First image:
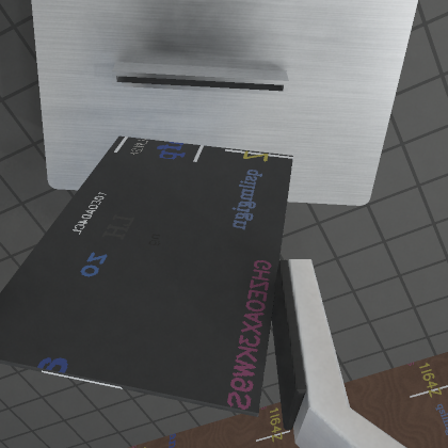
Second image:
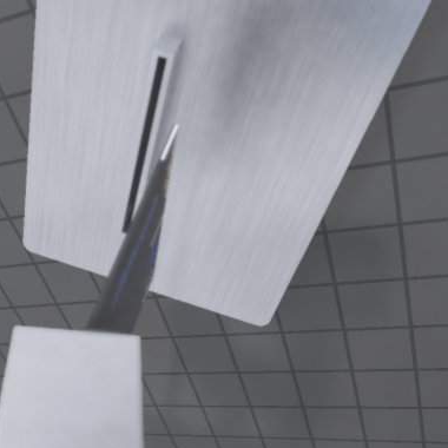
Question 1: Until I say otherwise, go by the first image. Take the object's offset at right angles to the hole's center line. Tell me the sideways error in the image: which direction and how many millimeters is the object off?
Right, 2 mm

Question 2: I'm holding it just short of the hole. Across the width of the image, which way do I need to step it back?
To the left.

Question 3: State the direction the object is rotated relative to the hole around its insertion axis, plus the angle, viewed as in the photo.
counterclockwise, 3°

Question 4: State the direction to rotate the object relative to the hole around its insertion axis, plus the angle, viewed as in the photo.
clockwise, 3°

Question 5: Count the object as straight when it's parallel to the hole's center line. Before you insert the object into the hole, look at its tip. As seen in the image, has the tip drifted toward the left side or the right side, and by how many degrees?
The right side, 11 degrees

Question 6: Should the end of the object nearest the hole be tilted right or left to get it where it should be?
left

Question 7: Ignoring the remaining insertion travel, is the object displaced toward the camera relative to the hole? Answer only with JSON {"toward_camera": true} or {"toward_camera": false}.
{"toward_camera": false}
